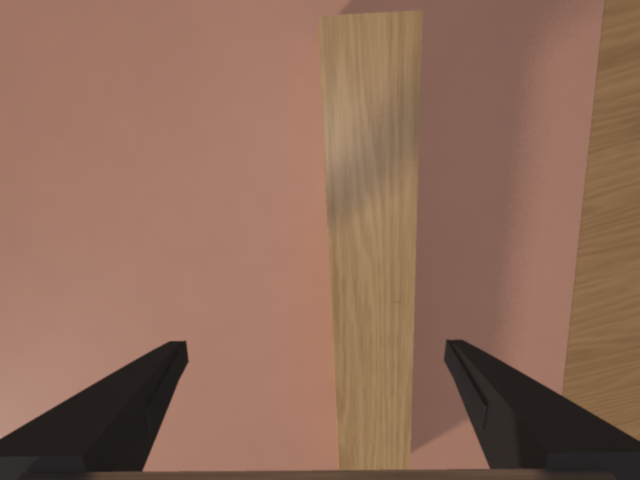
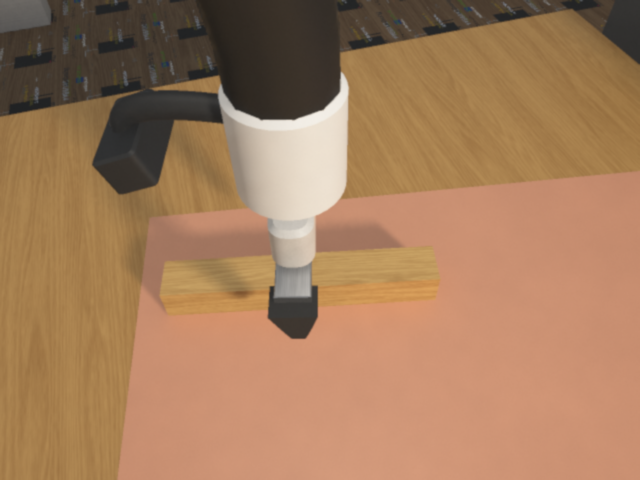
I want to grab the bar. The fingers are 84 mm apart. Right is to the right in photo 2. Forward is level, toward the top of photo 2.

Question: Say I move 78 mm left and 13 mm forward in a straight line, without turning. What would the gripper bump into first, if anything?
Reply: Nothing
